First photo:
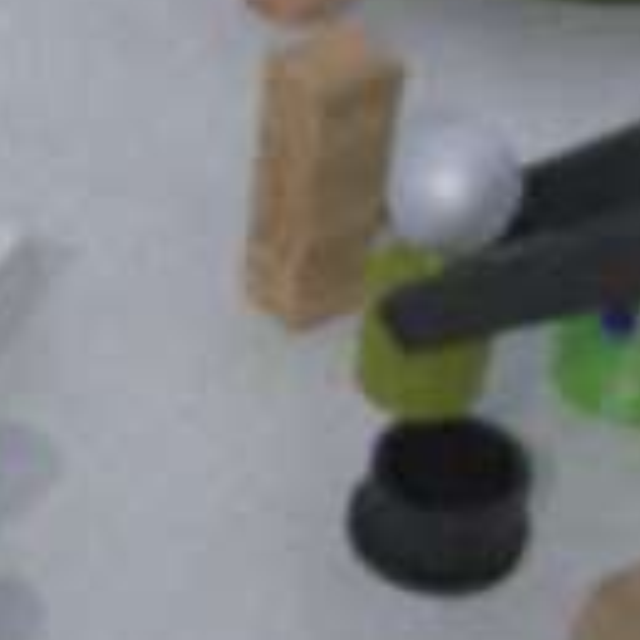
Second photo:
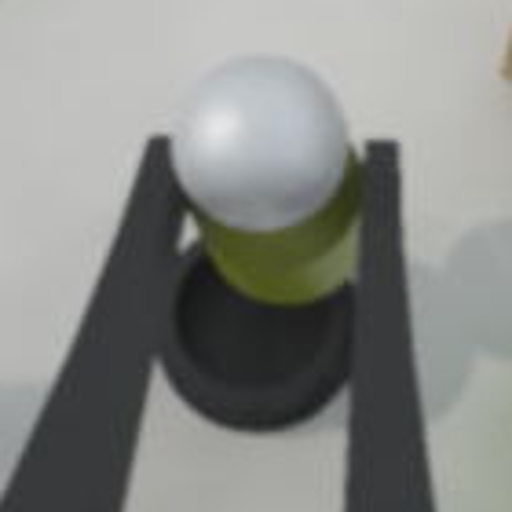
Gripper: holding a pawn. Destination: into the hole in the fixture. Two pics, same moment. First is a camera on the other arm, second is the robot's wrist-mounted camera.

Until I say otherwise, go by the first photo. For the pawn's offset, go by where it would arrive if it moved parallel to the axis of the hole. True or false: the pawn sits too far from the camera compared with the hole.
True

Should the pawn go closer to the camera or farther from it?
Closer

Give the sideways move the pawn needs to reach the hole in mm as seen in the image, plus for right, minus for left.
+8.0 mm

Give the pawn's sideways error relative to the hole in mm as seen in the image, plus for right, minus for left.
-8.0 mm

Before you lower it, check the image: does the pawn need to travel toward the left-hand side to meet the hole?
No

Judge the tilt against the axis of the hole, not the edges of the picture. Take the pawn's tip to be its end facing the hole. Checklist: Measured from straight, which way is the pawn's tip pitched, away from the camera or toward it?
The tip is pitched 2.0° away from the camera.

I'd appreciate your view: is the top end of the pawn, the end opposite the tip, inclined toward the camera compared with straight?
Yes
